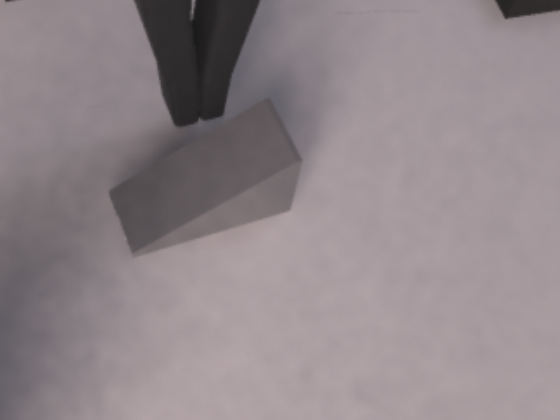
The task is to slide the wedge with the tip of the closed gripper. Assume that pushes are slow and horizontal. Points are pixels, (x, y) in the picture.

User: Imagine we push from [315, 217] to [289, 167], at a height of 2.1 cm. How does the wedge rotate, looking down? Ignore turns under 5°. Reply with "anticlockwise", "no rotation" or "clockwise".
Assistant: anticlockwise

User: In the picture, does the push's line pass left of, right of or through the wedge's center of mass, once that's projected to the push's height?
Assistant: Right of it

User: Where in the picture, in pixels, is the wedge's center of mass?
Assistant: [222, 180]
